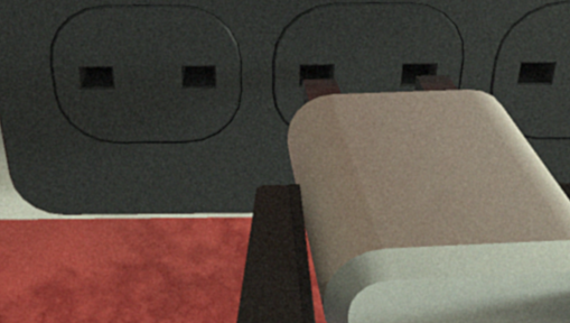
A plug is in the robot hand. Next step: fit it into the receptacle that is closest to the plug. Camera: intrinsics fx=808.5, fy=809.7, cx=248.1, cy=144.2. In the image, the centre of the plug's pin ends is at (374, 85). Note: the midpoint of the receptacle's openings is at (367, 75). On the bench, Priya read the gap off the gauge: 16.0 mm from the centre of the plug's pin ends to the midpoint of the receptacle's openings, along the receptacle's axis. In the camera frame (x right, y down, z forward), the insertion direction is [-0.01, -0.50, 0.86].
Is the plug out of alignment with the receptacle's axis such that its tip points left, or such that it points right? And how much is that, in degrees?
Left, 3°
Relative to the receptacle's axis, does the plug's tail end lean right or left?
Right
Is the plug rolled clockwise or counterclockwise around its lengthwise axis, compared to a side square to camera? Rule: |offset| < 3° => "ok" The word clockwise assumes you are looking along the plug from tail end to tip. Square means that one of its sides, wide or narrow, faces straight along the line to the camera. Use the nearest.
Clockwise
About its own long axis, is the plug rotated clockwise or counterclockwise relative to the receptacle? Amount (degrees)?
0°
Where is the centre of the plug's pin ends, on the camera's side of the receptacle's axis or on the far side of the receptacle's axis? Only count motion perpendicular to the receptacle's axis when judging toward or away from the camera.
Camera's side
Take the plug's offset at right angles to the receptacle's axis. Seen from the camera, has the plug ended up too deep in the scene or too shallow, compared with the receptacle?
Too shallow
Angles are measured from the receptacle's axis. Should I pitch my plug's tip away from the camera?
Yes.
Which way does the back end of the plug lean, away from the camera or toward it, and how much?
Away from the camera, 2 degrees.
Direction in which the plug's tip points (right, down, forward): [-0.07, -0.51, 0.86]
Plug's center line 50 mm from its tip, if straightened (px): (424, 241)
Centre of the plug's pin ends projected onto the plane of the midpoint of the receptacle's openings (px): (364, 52)
